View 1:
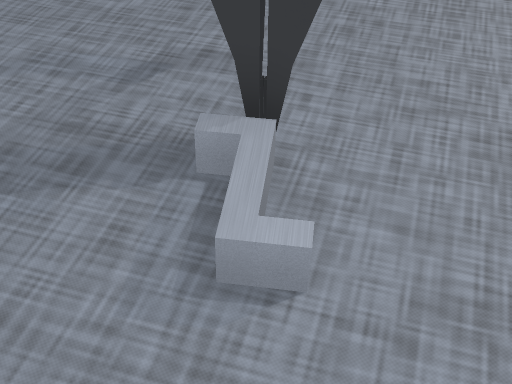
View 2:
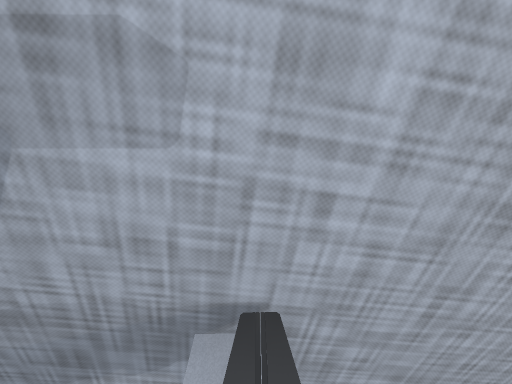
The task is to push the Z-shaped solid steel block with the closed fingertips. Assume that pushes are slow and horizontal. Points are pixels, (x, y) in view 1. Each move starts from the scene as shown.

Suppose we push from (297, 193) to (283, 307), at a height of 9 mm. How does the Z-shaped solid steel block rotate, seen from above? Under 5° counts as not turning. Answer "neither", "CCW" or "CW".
CW

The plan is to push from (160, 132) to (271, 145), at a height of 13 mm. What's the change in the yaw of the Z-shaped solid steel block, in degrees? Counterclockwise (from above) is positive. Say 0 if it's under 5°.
-35

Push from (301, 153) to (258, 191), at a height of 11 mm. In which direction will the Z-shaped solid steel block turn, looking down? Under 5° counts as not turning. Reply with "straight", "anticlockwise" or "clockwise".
anticlockwise

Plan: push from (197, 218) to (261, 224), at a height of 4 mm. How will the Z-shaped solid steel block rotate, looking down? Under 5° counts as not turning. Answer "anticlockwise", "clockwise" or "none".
anticlockwise

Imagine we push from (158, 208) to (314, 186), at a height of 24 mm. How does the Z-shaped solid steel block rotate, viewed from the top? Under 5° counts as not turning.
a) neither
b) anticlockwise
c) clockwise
b

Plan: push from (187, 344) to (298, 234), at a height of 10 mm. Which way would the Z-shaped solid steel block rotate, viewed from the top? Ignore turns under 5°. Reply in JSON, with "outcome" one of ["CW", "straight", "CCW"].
{"outcome": "CCW"}
